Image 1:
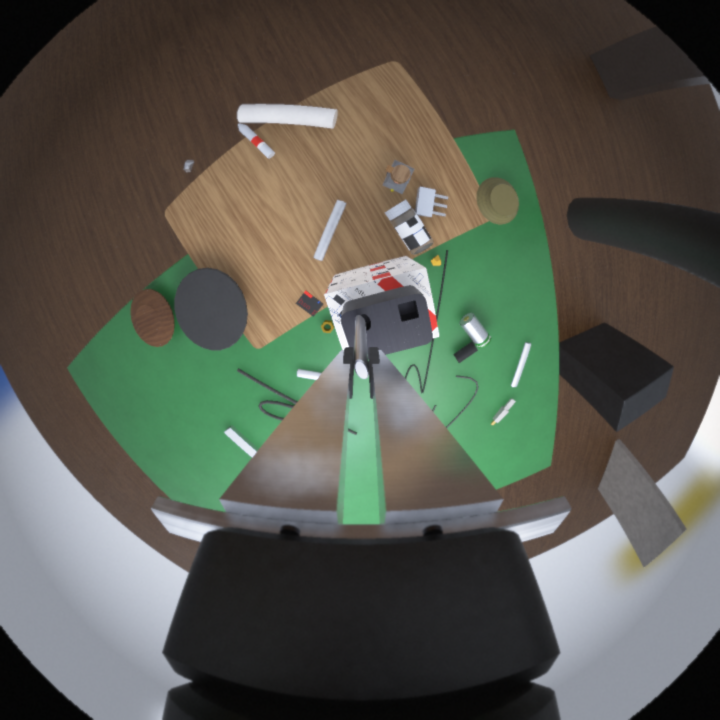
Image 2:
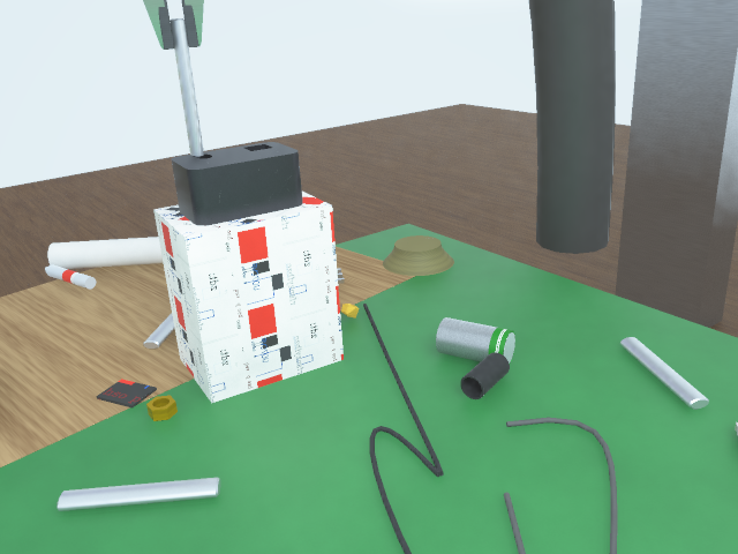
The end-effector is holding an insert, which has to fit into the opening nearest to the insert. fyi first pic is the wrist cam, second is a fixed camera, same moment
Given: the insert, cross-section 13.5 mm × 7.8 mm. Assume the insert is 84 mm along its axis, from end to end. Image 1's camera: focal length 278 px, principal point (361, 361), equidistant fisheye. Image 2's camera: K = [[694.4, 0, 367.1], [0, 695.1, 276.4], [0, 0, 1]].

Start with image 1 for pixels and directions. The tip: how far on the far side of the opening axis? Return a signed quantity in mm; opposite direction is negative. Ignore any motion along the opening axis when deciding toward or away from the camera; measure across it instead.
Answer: -0.8
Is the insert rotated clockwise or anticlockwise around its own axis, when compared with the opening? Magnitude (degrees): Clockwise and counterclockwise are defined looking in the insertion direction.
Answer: 5 degrees anticlockwise
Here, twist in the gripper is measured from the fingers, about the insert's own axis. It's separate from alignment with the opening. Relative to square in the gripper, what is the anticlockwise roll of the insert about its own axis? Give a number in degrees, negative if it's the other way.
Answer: +20
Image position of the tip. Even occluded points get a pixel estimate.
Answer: (360, 321)
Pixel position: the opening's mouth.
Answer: (365, 322)
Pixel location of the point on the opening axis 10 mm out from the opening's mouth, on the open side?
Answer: (365, 326)
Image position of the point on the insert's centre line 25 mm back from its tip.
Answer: (360, 332)
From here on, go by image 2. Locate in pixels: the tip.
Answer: (197, 155)
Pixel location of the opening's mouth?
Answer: (203, 156)
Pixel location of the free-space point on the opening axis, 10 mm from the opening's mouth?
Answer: (201, 141)
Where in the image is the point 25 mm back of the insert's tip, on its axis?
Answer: (191, 117)
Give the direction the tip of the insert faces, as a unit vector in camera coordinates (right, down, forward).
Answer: [0.05, 0.92, 0.38]
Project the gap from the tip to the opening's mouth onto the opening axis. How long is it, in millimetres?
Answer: 0.7 mm
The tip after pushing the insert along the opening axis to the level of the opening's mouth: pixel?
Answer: (197, 156)
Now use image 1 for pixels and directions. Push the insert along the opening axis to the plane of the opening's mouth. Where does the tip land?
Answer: (360, 321)
